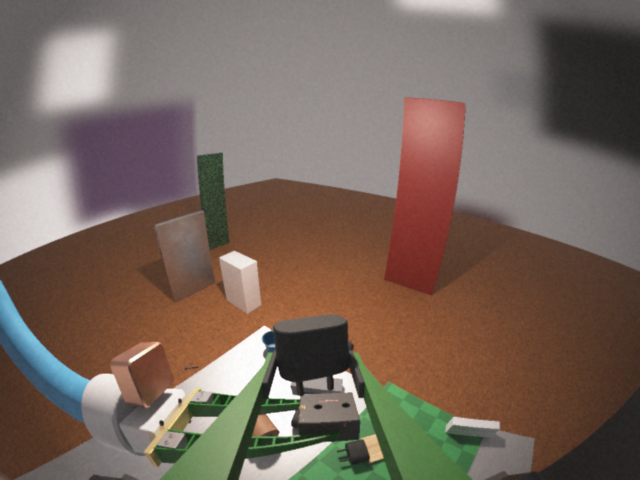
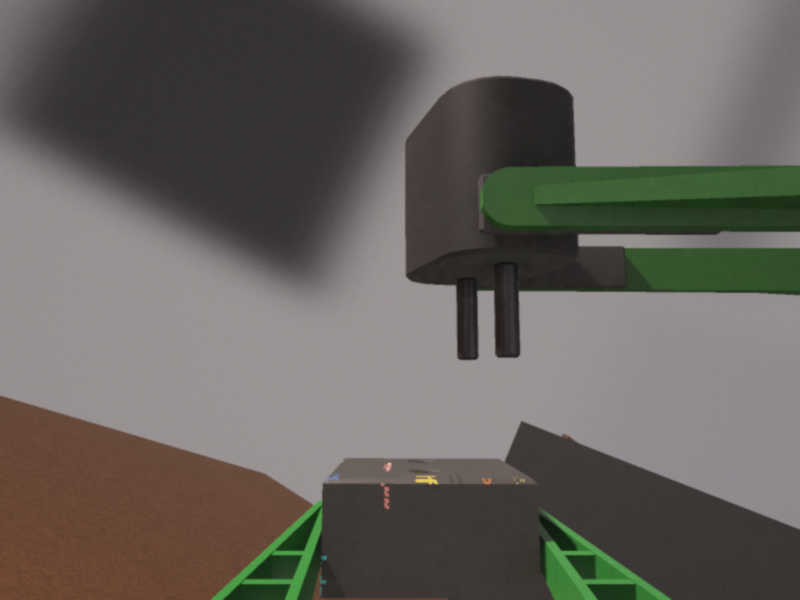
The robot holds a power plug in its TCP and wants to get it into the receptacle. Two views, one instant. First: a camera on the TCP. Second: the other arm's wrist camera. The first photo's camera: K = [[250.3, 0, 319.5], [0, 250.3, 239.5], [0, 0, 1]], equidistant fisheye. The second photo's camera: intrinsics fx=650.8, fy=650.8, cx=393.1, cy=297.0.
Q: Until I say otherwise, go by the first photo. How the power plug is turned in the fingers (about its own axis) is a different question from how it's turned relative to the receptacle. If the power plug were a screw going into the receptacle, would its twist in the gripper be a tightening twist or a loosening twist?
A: It would be a loosening twist of 15 degrees.

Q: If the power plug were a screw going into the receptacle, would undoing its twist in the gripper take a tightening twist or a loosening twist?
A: It would take a tightening twist of 15 degrees.

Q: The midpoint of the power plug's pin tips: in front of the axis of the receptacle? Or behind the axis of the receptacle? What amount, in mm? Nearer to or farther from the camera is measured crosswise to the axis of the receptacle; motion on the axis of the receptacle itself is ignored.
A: in front, 12 mm

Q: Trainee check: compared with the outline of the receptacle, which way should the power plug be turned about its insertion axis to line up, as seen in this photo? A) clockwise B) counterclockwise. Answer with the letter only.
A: A

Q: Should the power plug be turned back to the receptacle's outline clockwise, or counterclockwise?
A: clockwise

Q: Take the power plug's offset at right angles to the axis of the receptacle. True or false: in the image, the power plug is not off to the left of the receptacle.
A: False

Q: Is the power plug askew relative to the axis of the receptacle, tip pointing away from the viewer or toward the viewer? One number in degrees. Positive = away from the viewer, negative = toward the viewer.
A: 0
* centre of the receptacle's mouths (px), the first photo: (332, 406)
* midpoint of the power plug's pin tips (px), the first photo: (315, 392)
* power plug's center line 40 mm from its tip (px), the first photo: (311, 333)
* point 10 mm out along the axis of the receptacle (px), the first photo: (331, 394)
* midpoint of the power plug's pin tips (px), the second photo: (486, 359)
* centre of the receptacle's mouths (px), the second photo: (422, 465)
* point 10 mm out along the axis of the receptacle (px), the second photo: (422, 414)
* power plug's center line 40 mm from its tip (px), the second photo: (482, 154)
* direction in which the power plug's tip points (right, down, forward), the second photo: [0.00, 0.99, -0.12]
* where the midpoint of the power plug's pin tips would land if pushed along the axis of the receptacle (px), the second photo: (488, 471)
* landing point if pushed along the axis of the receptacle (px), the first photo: (317, 416)
